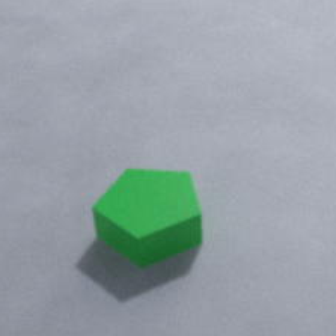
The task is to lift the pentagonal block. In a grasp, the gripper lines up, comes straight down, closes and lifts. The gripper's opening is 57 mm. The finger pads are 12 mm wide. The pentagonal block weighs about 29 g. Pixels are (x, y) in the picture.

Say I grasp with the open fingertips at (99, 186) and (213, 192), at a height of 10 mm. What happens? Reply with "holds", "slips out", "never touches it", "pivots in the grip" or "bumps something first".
holds
